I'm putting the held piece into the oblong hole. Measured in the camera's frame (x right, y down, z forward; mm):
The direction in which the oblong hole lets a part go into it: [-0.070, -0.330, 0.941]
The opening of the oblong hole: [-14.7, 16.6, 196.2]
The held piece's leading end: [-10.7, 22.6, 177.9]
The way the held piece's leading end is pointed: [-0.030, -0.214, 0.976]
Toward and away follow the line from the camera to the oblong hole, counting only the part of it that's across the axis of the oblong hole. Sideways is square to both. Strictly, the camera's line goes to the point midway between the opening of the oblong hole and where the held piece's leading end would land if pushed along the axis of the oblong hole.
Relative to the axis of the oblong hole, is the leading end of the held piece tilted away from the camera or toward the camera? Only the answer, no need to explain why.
Away
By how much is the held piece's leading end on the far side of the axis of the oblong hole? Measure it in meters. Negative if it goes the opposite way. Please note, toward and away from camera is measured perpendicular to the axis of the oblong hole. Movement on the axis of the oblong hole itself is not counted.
0.000
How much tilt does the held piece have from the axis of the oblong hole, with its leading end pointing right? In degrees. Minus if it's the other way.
2
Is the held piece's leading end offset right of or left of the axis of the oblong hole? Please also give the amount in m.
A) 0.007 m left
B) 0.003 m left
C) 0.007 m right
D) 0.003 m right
D
